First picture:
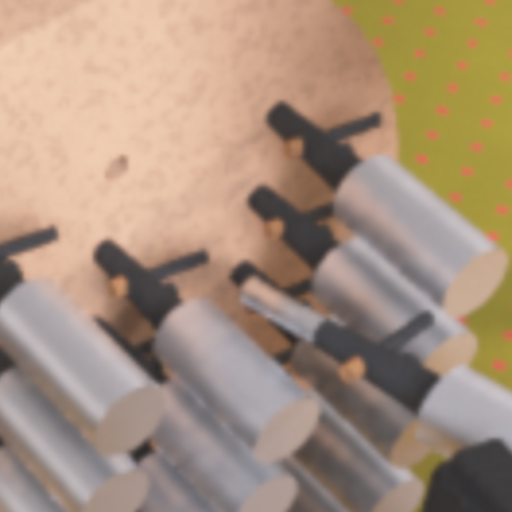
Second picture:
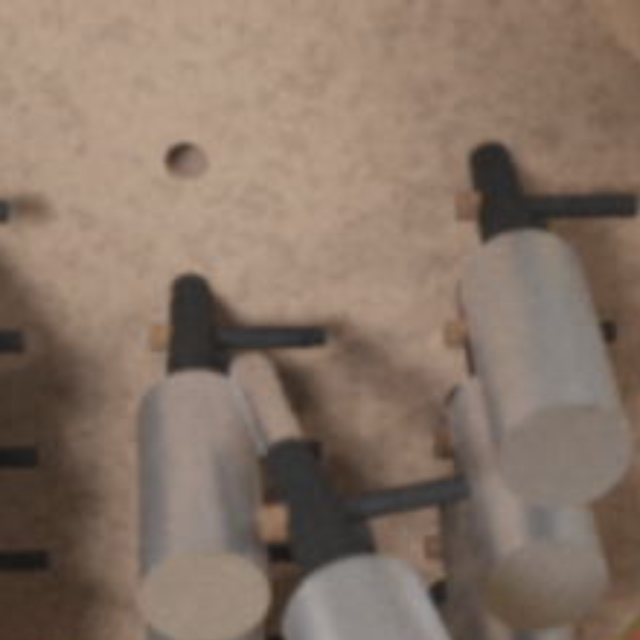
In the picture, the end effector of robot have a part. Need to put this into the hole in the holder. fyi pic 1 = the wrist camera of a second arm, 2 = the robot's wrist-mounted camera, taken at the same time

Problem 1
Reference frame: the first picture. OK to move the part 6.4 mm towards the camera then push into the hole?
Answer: No. Swing the part's back end 11° down in the image and 4° towards the camera, pivoting on its tip. Then make that move, and push it straight in.
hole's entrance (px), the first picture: (117, 168)
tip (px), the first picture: (248, 289)
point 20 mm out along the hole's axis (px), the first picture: (204, 250)
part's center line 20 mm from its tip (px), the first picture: (366, 358)
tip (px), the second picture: (250, 371)
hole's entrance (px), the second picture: (186, 161)
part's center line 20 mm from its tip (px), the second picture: (311, 513)
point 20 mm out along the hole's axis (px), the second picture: (192, 291)
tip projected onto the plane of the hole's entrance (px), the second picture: (236, 204)
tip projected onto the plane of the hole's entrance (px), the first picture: (139, 186)
